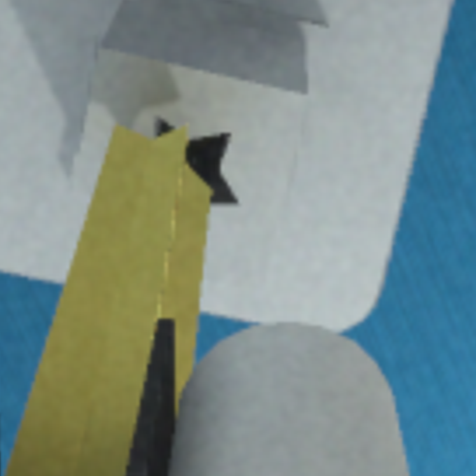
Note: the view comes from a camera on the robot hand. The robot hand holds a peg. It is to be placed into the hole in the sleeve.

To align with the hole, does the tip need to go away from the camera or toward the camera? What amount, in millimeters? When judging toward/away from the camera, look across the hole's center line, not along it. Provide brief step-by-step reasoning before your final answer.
Tip at x=153, y=170, hole at x=183, y=173
Gap along the axis ≈ 5.4 mm
Pushed straight in, it lands at x=157, y=155
Its miss has a component of 10.4 px toward the camera
Scale that way ≈ 9.9 px/mm
Offset = 10.4 / 9.9 = 1.1 mm
So: 1.1 mm away

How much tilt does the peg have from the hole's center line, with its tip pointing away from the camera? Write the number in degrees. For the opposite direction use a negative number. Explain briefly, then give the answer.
Tip at x=153, y=170
50 mm back along its center line: x=112, y=357
If it were straight, that would be at x=102, y=356
The difference has a component of 0.6 px toward the camera
At about 13.34 px/mm, that's 0.6 / 13.34 = 0.0 mm
Its tail end leans asin(0.0 / 50) = 0° that way
So: 0

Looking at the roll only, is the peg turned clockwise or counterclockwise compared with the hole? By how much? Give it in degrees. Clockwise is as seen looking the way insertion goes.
12 degrees counterclockwise

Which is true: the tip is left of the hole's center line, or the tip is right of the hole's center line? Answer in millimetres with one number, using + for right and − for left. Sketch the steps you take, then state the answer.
Tip at x=153, y=170, hole at x=183, y=173
Gap along the axis ≈ 5.4 mm
Pushed straight in, it lands at x=157, y=155
Its miss has a component of 29.6 px left
Scale that way ≈ 10.51 px/mm
Offset = 29.6 / 10.51 = 2.8 mm
So: -2.8

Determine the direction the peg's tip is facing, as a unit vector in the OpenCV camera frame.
[-0.14, -0.35, 0.93]

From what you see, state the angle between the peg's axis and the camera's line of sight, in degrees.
16
